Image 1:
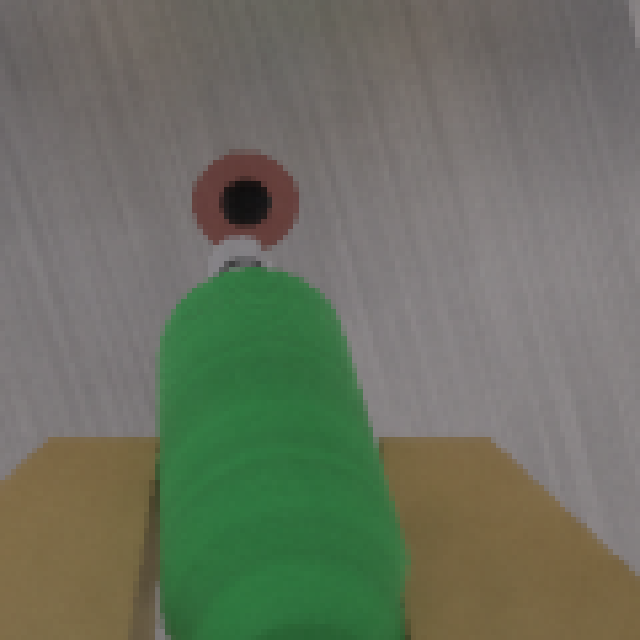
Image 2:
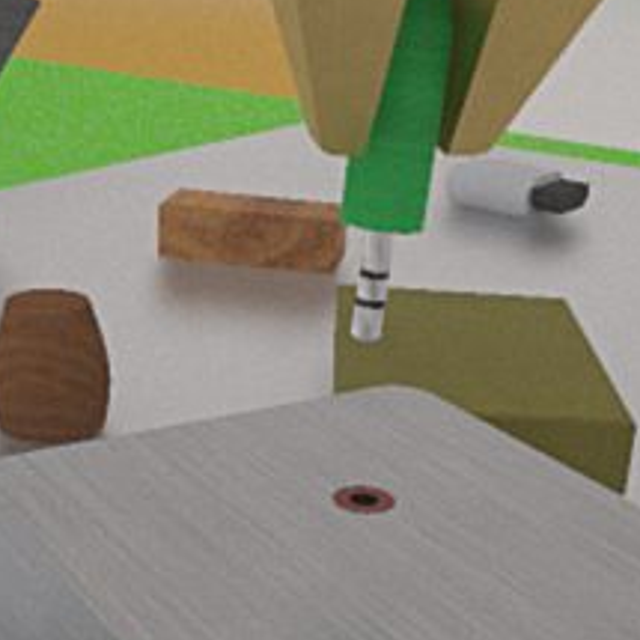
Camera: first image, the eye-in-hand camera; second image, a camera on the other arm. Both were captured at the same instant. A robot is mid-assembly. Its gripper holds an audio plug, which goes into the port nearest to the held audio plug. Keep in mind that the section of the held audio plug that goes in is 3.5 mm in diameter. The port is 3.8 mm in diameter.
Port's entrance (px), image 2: (363, 499)

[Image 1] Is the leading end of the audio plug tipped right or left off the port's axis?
Left

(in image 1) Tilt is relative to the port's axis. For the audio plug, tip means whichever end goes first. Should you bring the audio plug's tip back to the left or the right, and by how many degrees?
The right, 4°
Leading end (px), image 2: (365, 338)
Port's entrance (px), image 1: (245, 202)
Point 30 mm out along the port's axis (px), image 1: (236, 392)

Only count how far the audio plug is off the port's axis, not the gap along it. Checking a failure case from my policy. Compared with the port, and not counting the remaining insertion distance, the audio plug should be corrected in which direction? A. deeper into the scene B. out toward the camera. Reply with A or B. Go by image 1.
A
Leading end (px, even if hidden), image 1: (238, 260)
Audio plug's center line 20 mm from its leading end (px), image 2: (388, 173)
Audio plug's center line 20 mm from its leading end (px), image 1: (260, 410)
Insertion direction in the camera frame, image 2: [-0.07, 0.92, 0.39]
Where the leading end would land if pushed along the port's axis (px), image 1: (244, 155)
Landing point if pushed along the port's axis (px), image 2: (353, 487)
